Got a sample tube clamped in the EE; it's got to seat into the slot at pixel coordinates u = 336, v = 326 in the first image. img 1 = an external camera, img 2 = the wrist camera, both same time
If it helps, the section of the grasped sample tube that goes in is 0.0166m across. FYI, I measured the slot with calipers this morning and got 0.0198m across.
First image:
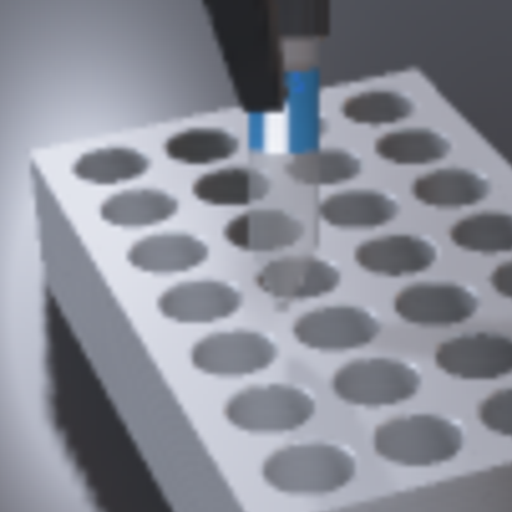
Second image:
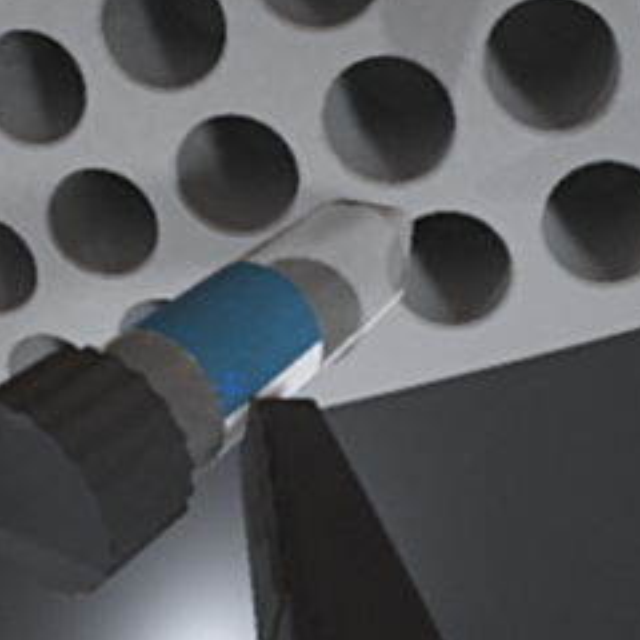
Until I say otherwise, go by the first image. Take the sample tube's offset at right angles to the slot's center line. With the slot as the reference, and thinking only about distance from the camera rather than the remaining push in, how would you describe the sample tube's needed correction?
Further from the camera

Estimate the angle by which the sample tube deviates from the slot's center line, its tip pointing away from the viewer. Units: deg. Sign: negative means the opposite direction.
-19

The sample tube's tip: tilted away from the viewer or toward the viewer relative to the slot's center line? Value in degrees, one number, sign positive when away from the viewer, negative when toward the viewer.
-19
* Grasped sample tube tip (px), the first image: (282, 307)
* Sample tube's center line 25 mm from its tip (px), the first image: (283, 200)
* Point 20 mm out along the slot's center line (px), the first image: (332, 252)
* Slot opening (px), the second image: (387, 122)
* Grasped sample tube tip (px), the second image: (399, 220)
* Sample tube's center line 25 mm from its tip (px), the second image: (312, 288)
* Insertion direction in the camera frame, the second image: [0.38, -0.48, 0.79]
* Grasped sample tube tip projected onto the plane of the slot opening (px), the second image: (404, 200)
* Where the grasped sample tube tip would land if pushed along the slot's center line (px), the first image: (284, 333)

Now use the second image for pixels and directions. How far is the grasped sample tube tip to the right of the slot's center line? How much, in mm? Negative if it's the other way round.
5

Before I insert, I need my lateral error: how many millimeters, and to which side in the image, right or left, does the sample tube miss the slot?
5 mm, right
